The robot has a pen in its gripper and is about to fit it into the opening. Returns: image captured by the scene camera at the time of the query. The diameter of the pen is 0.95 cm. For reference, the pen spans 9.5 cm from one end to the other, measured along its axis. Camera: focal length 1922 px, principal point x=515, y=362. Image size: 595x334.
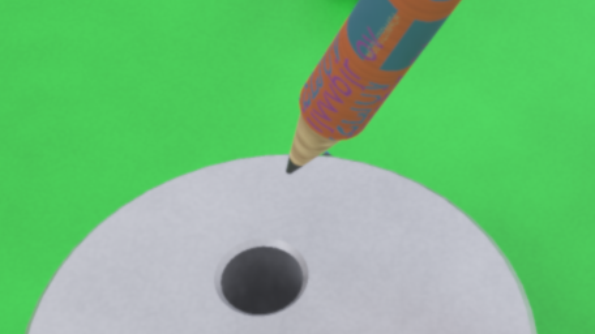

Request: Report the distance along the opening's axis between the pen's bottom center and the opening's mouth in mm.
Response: 16.0 mm
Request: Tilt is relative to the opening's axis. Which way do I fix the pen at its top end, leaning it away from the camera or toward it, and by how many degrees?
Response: Away from the camera, 17°
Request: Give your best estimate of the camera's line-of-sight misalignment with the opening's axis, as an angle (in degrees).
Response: 35°
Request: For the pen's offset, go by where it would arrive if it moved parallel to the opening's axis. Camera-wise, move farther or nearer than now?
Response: Nearer
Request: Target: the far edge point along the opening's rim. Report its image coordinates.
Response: x=255, y=243
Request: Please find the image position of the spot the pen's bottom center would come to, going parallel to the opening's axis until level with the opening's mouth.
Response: x=299, y=237
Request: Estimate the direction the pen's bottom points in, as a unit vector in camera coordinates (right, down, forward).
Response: [-0.37, 0.29, 0.88]
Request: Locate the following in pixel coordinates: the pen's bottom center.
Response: x=289, y=171
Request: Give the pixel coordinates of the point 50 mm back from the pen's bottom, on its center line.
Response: x=403, y=8
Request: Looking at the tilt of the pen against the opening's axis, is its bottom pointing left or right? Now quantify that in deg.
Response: Left, 18°
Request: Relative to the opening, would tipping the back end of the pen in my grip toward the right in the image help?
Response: No
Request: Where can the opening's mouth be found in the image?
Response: x=261, y=276
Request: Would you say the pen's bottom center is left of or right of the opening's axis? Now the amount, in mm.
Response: Right, 6.4 mm
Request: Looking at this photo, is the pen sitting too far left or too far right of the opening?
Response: It's sitting too far right.
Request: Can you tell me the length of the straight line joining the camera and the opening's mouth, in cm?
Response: 27.9 cm
